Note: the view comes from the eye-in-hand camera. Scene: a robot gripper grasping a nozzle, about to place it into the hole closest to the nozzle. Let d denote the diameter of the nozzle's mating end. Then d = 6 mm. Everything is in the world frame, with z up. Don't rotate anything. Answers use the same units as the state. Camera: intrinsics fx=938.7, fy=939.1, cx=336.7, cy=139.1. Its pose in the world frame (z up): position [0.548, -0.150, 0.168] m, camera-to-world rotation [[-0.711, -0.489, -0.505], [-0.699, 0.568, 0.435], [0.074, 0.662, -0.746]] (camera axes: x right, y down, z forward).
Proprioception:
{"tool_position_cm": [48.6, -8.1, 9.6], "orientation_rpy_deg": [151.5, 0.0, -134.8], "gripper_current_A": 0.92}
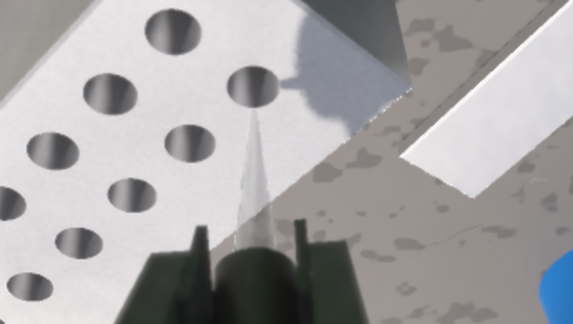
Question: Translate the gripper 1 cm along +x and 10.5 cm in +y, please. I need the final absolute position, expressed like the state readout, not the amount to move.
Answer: [49.6, 2.4, 9.6]

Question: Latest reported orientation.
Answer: [151.5, 0.0, -134.8]
